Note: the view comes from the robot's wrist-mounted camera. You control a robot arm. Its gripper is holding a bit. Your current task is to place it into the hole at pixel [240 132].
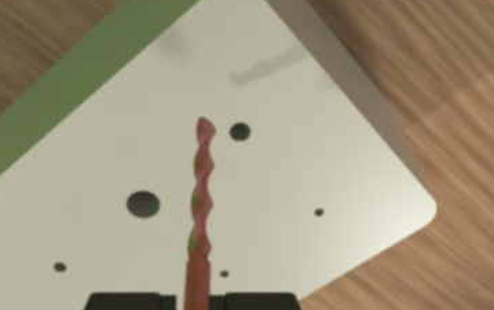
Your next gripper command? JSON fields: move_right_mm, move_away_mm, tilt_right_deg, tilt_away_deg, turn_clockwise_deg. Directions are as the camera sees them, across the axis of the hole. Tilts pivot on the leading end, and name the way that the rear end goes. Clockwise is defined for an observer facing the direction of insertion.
{"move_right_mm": 5.2, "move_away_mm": 6.7, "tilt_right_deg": 3, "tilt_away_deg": -8, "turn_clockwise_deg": 0}
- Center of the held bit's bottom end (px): [206, 123]
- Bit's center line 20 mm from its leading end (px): [201, 216]
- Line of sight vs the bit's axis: 38 degrees
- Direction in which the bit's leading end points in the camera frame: [0.05, -0.72, 0.70]
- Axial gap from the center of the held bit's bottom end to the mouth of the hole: 7.9 mm
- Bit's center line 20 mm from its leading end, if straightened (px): [209, 201]
